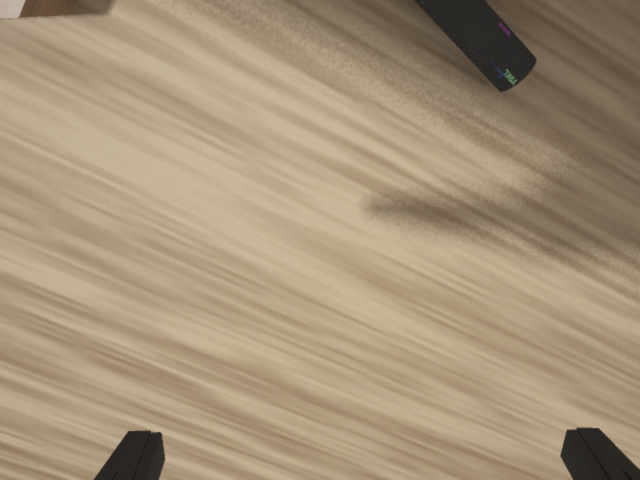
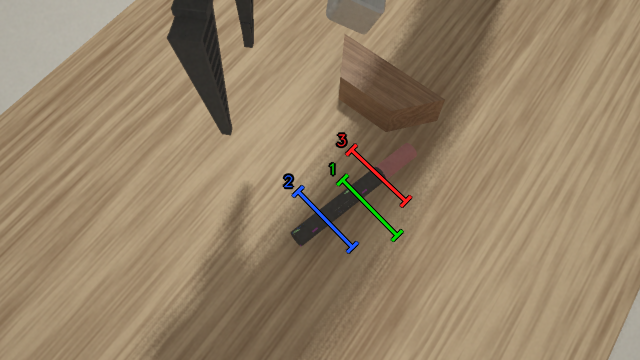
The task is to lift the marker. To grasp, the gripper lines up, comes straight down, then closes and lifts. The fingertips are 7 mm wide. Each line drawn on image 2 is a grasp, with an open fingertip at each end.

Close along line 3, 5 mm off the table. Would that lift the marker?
Yes
